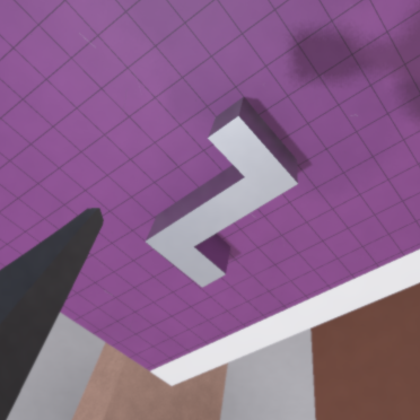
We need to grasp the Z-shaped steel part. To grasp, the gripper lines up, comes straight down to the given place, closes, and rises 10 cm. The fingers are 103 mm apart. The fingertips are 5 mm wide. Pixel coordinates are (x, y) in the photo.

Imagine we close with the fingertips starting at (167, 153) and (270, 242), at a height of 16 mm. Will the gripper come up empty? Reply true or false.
false
